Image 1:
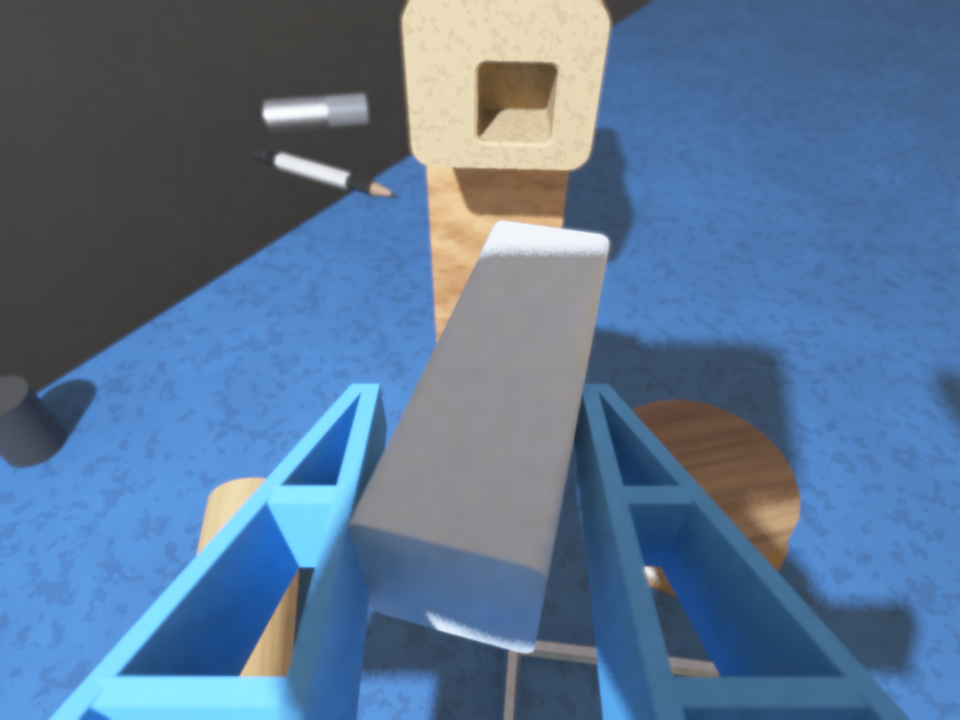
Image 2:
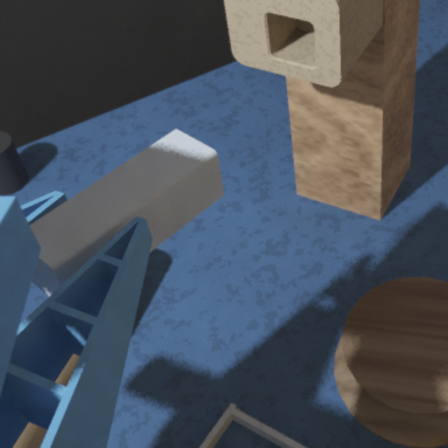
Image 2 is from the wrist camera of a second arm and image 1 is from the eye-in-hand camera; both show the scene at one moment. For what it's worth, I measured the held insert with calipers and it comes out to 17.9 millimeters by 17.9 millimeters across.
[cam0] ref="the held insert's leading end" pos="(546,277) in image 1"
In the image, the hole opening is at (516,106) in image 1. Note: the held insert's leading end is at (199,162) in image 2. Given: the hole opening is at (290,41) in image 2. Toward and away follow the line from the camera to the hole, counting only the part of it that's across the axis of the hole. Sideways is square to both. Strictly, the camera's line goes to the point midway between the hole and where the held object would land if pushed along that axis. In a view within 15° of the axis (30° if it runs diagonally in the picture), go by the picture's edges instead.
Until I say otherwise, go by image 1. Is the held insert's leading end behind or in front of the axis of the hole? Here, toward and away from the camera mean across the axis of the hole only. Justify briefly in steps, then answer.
Image 1: tip at (546,277), hole at (516,106)
Image 2: tip at (199,162), hole at (290,41)
Let g be the gap along the axis, d the offset away from image 1's camera, and s the offset to the right in image 1
s ≈ 3.5 mm
In image 1 it looks 25.4 mm out along the axis: 0.37 g + 0.93 d - 0.03 s = 25.4
In image 2 it looks 44.2 mm out along the axis: 0.69 g + 0.51 d - 0.51 s = 44.2
Solving: g = 65.7 mm, d = 1.3 mm
Final answer: Behind
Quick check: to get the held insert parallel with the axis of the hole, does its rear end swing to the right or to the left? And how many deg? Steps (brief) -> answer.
Tip at (546,277)
50 mm back along its center line: (457,558)
If it were straight, that would be at (573,584)
The difference has a component of 113.5 px to the left
At about 10.1 px/mm, that's 113.5 / 10.1 = 11.2 mm
Its rear end leans asin(11.2 / 50) = 13° that way, so its tip points to the right
Final answer: 13° right
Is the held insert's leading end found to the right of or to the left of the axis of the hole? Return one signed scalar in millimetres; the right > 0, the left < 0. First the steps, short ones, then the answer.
Tip at (546,277), hole at (516,106)
Gap along the axis ≈ 65.8 mm
Pushed straight in, it lands at (531,110)
Its miss has a component of 14.6 px to the right
Scale that way ≈ 4.19 px/mm
Offset = 14.6 / 4.19 = 3.5 mm
Final answer: 3.5
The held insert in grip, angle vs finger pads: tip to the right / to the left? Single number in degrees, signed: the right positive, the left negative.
15
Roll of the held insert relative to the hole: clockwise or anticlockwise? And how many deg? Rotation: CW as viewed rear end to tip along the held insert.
1° anticlockwise
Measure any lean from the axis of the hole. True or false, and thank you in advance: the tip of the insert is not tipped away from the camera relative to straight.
False
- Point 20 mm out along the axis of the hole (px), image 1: (517,143)
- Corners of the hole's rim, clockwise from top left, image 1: (477,63), (559,65), (551,144), (476,142)
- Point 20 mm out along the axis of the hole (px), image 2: (263,72)
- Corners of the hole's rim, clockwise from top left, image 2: (265,13), (312,24), (315,68), (270,57)
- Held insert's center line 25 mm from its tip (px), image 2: (132,210)
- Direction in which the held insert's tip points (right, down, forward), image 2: [0.61, -0.53, 0.59]
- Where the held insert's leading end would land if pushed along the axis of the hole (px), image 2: (300,45)
